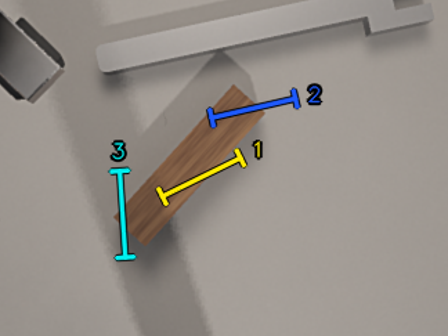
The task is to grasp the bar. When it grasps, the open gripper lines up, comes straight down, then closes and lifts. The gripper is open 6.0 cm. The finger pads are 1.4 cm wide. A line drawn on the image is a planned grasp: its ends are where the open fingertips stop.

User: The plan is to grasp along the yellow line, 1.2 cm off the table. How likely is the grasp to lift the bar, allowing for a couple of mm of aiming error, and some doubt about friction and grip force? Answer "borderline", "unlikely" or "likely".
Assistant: unlikely
